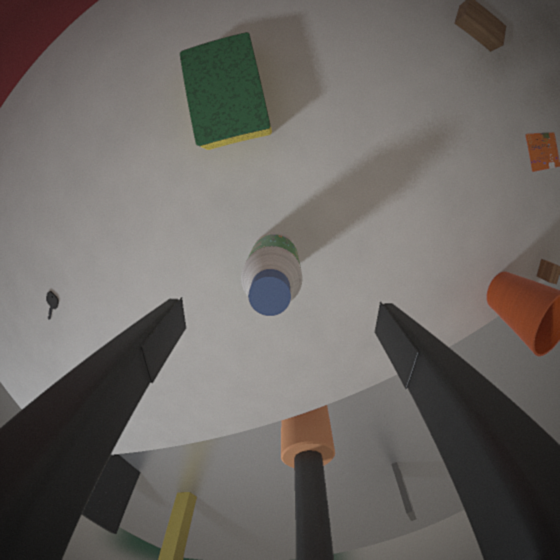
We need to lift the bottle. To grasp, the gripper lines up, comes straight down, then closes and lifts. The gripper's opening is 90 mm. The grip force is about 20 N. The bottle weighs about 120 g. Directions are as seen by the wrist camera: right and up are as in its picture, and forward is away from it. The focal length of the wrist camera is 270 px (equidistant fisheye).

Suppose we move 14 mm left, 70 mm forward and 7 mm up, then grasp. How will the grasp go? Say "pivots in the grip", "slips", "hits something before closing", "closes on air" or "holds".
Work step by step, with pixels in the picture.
Open fingertips: (198, 291) and (323, 294)
Their height above the table: 99 mm
Way in: clear.
The fingers overlap it by 14 mm from their tips.
Width at the pads: 28 mm
Once gripped, the pads press on it head-on.
Weight: about 120 g
Center of mass: (273, 267), 4 mm horizontally from the middle of where it's gripped
The pads can hold that.
Answer: holds

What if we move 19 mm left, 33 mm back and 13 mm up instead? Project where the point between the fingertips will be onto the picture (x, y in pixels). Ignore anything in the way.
(222, 290)

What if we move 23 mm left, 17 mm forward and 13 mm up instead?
(236, 286)

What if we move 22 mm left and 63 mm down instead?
(237, 436)

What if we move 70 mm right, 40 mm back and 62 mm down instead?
(446, 464)
